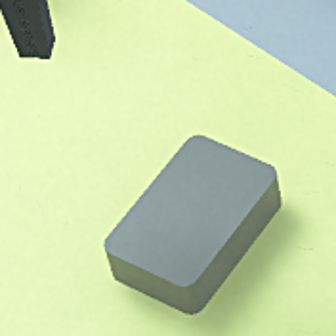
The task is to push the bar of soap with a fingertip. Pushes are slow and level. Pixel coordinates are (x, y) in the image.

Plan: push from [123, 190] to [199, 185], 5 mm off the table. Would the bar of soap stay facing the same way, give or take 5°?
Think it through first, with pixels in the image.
In the image, it goes mostly right.
The center of mass is at [194, 222]. Projected to the push's height, it's at [196, 231].
The push's line passes above the center of mass.
Pushing right, above the center of mass, turns it clockwise.
Answer: No.
